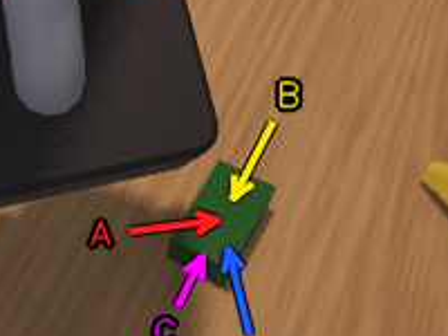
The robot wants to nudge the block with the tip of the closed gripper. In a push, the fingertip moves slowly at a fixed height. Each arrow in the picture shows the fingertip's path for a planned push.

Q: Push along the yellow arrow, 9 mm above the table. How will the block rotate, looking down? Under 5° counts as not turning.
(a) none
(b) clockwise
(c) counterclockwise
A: a
